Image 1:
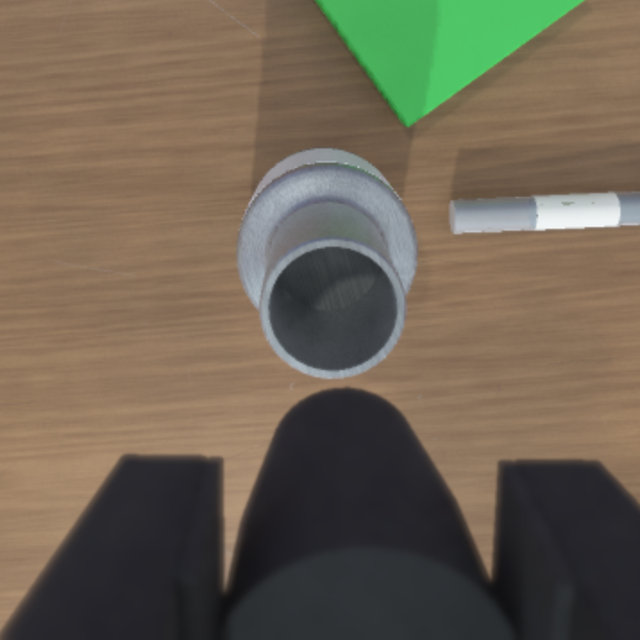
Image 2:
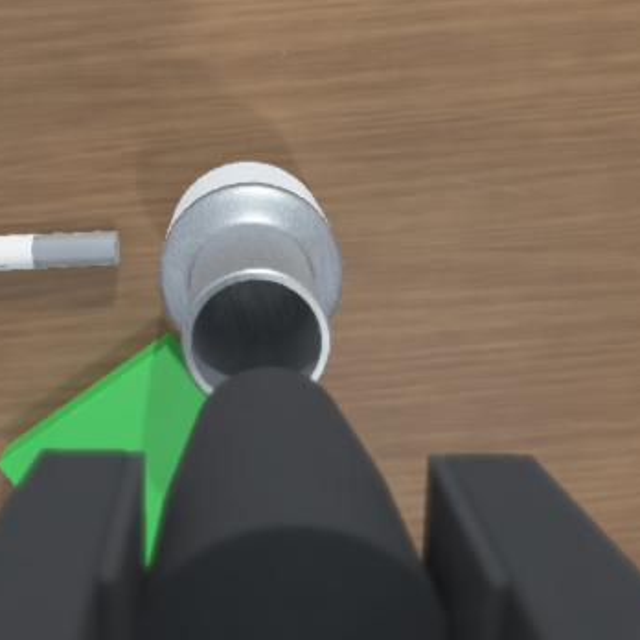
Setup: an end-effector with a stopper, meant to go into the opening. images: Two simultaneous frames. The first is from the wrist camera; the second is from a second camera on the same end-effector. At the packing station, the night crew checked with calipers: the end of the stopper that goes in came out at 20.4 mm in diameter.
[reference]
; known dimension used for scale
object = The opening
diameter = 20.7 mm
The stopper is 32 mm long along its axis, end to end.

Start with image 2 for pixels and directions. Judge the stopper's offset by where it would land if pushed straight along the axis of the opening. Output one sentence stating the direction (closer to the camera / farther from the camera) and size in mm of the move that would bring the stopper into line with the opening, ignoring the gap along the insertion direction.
Move it 4.2 mm farther from the camera.
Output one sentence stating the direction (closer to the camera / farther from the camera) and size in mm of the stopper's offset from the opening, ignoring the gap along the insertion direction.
The stopper is 4.2 mm closer to the camera.
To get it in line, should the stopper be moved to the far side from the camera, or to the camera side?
To the far side from the camera, 4.2 mm.
